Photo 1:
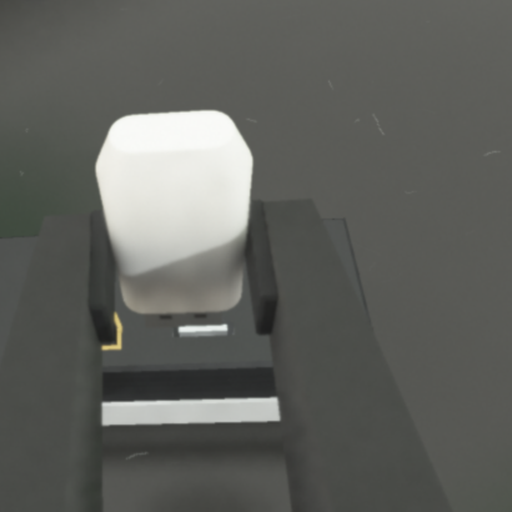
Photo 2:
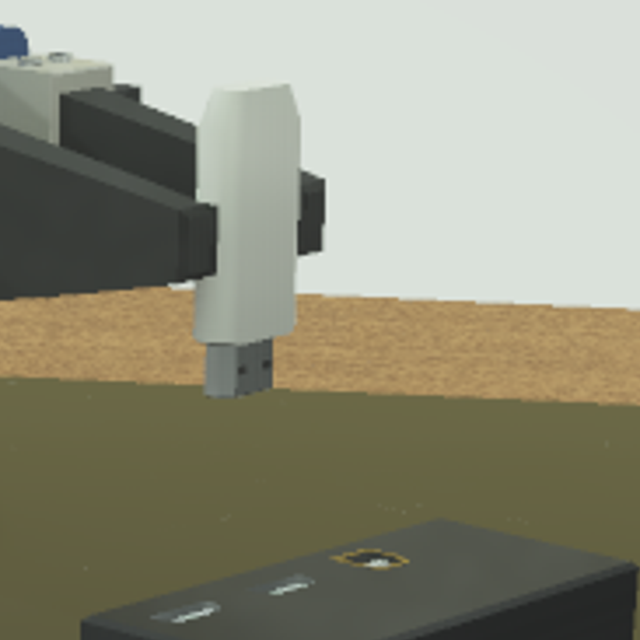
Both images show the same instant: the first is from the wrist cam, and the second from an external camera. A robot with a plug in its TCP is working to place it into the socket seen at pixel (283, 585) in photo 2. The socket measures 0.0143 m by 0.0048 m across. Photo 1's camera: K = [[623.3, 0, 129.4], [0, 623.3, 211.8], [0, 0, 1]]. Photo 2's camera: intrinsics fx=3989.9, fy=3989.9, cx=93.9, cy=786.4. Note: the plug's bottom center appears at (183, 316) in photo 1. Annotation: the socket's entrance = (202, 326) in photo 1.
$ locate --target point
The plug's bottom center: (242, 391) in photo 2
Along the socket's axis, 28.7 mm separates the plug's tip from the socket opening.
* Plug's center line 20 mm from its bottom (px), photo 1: (179, 257)
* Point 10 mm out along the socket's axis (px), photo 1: (201, 305)
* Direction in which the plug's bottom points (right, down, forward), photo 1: [0.10, 0.61, 0.79]
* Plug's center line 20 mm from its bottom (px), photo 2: (246, 267)
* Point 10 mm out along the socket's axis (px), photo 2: (287, 524)
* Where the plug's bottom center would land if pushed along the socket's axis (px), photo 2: (232, 565)
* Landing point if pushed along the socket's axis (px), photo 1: (189, 380)

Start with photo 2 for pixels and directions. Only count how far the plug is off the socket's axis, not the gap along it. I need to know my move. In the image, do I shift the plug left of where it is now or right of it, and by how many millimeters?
Right of it, 8.5 mm

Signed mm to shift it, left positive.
-8.5 mm

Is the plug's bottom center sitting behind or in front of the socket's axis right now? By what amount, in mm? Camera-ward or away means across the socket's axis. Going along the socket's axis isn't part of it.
Behind, 10.6 mm

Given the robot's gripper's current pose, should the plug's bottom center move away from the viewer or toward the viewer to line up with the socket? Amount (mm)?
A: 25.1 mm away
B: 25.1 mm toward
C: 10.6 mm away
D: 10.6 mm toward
D

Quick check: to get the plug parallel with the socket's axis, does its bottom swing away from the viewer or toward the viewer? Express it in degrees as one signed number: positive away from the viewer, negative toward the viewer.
-0.2

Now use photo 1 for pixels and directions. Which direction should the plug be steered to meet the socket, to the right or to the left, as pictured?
It should be steered to the right.

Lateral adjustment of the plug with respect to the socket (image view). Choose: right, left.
Right
